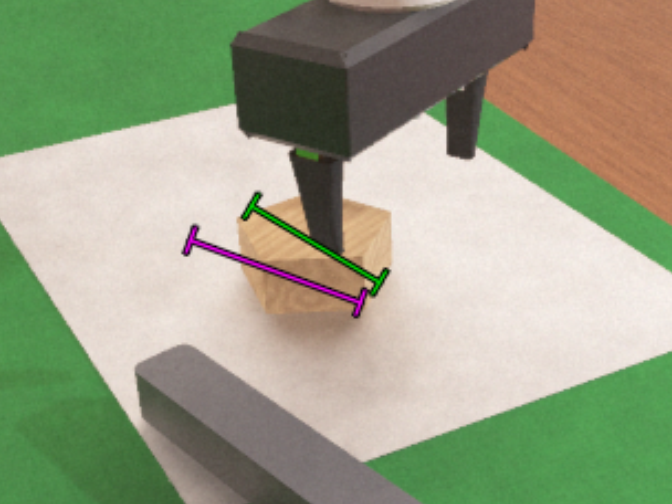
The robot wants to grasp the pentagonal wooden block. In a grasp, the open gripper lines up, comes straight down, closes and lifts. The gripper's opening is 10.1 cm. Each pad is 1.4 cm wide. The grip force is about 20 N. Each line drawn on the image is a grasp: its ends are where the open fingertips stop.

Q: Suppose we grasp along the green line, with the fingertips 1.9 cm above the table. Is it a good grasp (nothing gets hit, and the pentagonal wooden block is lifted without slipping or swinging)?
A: Yes.
